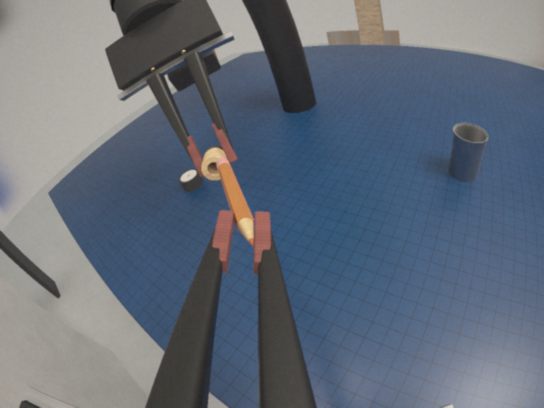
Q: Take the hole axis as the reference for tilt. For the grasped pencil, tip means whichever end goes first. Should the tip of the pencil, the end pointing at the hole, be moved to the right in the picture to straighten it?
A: Yes
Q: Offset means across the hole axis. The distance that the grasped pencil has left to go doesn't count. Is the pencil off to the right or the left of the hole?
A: It's off to the right.
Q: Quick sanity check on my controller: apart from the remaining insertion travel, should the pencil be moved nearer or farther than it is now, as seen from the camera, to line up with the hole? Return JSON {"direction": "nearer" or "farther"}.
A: {"direction": "farther"}
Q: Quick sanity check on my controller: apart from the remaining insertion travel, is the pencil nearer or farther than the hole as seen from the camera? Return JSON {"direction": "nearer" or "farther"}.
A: {"direction": "nearer"}
